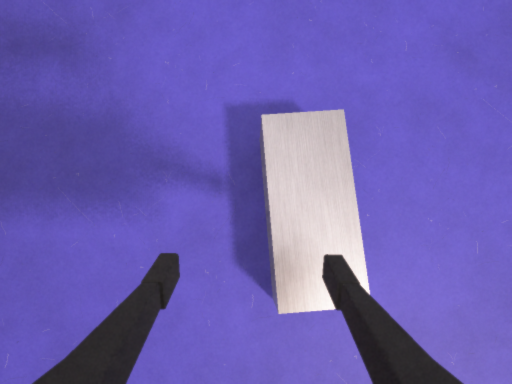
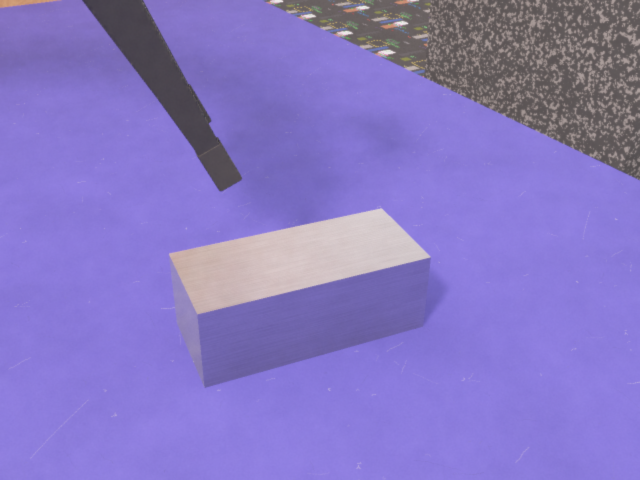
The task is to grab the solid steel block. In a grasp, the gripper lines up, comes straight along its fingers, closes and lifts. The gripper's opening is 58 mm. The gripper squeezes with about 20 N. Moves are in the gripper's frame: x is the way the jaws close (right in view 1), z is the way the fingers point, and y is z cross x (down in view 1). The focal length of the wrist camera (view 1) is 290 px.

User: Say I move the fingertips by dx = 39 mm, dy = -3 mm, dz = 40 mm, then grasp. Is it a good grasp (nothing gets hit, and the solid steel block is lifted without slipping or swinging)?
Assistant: No
